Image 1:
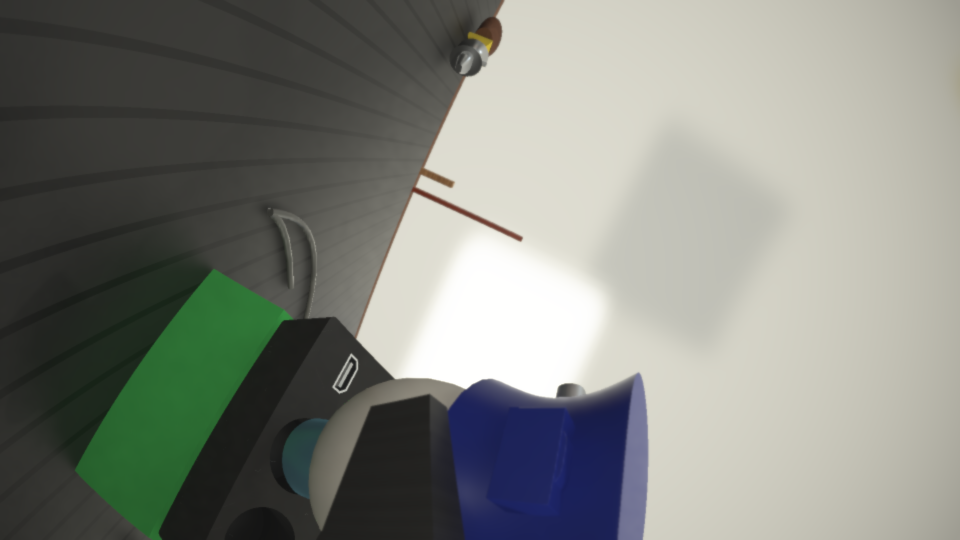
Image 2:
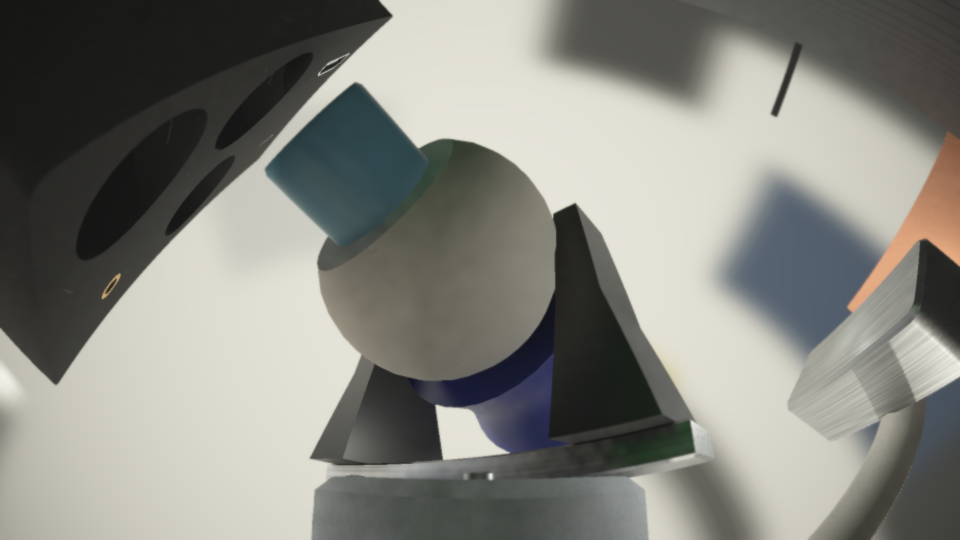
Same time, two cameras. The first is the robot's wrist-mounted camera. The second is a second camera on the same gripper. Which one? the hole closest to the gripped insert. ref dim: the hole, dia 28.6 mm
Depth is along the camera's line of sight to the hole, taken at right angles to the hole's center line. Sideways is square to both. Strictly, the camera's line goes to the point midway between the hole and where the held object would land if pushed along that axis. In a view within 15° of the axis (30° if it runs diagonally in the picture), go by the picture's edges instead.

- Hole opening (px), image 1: (304, 457)
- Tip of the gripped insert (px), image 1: (314, 458)
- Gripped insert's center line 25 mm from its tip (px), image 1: (368, 473)
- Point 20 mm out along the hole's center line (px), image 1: (339, 469)
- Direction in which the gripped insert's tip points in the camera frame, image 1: [-0.89, 0.13, 0.45]
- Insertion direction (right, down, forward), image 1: [-0.86, 0.12, 0.50]
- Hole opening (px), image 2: (264, 101)
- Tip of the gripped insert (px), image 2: (308, 124)
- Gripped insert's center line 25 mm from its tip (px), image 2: (386, 206)
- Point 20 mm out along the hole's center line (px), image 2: (325, 165)
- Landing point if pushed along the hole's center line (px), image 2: (274, 88)
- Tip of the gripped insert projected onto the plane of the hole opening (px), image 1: (295, 451)
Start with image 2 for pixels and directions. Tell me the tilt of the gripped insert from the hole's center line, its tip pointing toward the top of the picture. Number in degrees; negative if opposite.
0
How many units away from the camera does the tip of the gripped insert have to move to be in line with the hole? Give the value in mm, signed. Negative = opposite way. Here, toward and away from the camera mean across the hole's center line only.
+2
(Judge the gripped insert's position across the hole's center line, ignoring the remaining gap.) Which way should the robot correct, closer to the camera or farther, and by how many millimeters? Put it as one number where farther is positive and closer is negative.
+2 mm
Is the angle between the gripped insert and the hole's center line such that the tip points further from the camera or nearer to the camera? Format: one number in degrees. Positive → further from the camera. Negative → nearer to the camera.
-3
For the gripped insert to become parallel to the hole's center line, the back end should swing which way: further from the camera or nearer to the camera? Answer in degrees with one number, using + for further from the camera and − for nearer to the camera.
-3
